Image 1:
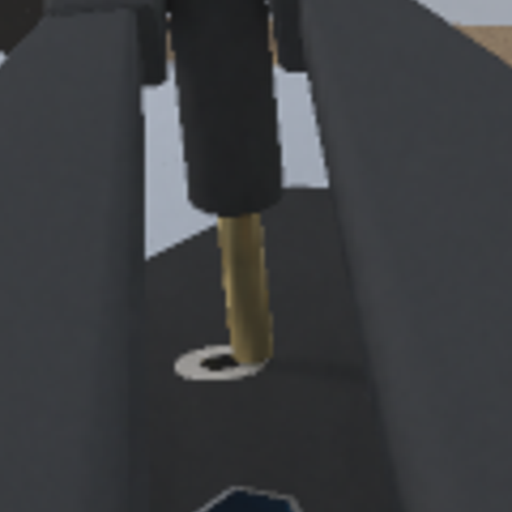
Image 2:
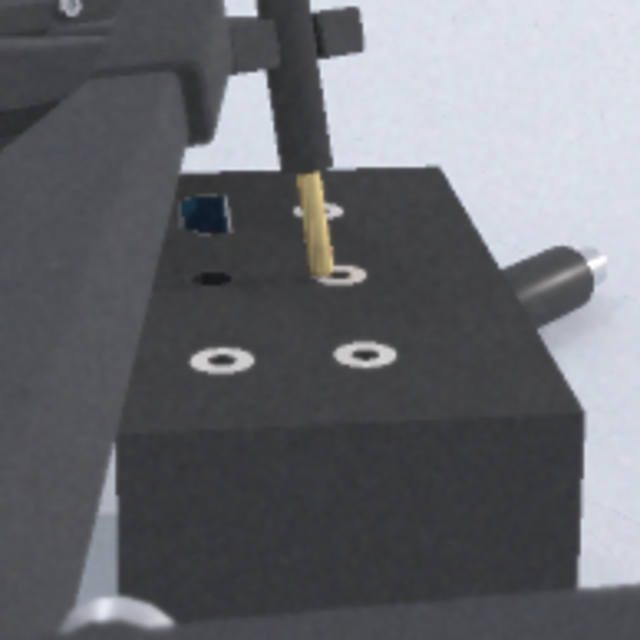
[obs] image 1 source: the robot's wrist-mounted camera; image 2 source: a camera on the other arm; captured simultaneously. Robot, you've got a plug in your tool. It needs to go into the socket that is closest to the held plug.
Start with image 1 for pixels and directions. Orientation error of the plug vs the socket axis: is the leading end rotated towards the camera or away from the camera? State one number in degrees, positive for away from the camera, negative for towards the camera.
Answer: +14
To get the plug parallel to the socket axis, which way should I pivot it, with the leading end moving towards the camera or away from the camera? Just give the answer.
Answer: Towards
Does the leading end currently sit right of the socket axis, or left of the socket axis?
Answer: Right
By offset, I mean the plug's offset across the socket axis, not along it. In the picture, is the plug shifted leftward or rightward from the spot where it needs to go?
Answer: It's shifted rightward.
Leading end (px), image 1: [253, 357]
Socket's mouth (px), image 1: [221, 362]
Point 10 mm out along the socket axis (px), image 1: [211, 263]
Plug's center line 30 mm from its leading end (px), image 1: [224, 76]
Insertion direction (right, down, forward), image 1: [0.11, 0.98, 0.14]
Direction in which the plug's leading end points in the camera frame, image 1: [0.11, 0.92, 0.37]
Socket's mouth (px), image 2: [339, 274]
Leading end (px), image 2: [322, 275]
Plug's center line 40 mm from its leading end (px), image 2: [288, 40]
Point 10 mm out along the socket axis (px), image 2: [339, 218]
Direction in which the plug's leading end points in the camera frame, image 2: [0.14, 0.99, 0.03]
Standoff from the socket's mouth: 0 mm
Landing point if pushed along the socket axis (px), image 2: [322, 278]
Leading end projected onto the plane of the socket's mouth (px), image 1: [253, 361]
